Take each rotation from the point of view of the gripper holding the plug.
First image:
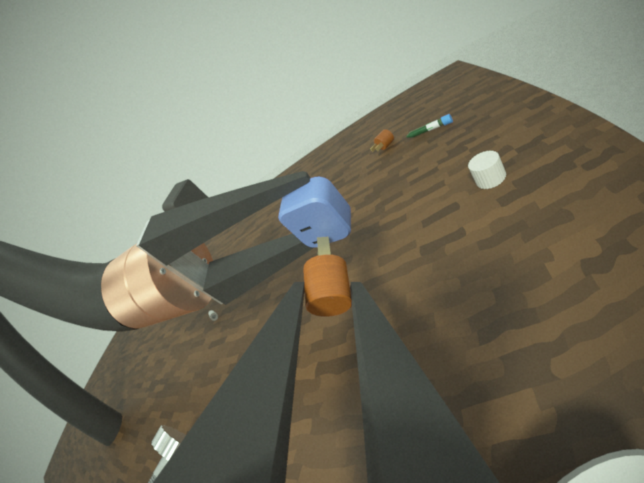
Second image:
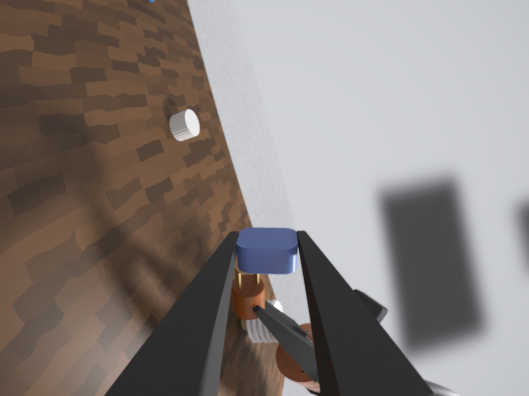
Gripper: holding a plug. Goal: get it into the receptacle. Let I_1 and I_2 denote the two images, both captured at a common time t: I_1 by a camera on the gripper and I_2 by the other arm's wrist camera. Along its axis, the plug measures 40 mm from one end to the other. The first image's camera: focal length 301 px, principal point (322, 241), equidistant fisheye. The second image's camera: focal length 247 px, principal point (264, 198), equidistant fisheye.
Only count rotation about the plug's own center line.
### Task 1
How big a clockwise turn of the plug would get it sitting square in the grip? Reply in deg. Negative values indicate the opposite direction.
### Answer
0
